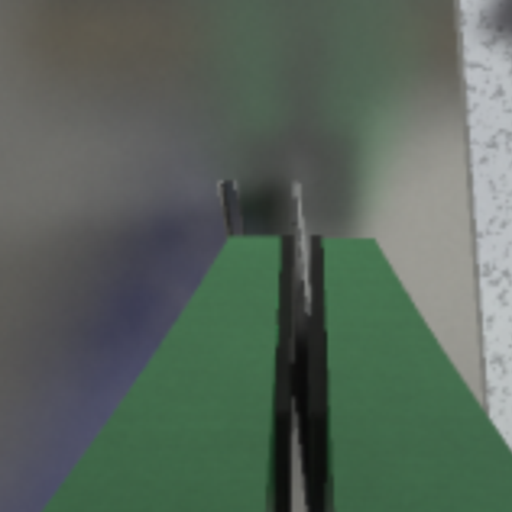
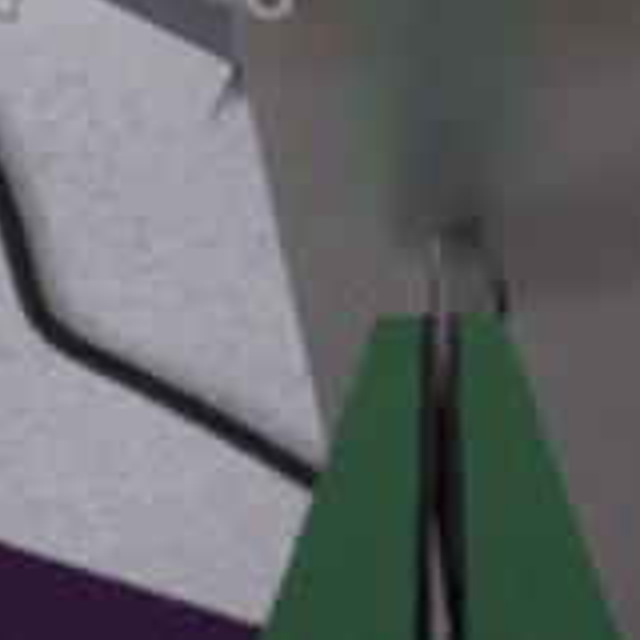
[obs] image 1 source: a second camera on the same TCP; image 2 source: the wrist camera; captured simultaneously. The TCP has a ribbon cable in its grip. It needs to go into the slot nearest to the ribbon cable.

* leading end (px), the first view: (302, 245)
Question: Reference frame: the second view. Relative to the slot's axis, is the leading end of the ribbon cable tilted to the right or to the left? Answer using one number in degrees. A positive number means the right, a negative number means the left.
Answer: 0.0
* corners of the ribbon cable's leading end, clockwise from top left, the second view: (431, 237), (436, 236), (447, 334), (443, 334)
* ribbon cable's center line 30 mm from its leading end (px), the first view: (301, 396)
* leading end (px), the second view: (439, 286)
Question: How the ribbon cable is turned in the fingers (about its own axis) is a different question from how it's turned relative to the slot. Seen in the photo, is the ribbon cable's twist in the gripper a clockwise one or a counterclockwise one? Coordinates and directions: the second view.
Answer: It's a counterclockwise twist.
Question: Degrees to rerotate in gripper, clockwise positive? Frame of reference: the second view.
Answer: +5.3°
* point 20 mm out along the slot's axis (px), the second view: (506, 394)
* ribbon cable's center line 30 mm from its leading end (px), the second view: (439, 495)
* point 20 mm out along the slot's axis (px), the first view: (227, 341)
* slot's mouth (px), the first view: (237, 249)
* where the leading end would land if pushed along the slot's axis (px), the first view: (302, 239)
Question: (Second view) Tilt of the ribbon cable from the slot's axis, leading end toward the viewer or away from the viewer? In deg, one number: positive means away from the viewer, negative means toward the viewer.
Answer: 0.0
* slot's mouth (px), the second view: (496, 270)
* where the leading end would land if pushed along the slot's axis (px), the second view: (439, 278)
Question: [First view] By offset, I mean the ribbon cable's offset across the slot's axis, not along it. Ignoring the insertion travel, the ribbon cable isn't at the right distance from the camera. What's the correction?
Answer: Move it farther from the camera.
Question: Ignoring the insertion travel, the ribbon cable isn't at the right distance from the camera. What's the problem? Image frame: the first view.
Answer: It's too close to the camera.
